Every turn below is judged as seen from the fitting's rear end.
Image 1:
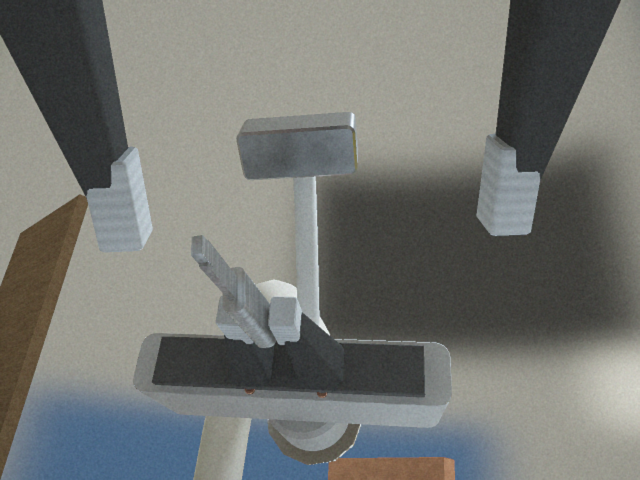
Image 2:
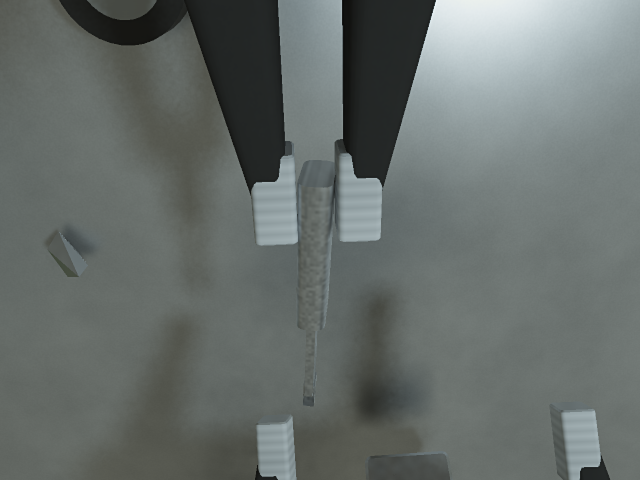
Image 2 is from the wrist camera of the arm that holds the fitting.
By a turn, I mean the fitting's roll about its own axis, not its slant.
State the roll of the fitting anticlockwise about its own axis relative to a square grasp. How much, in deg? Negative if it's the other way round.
-8
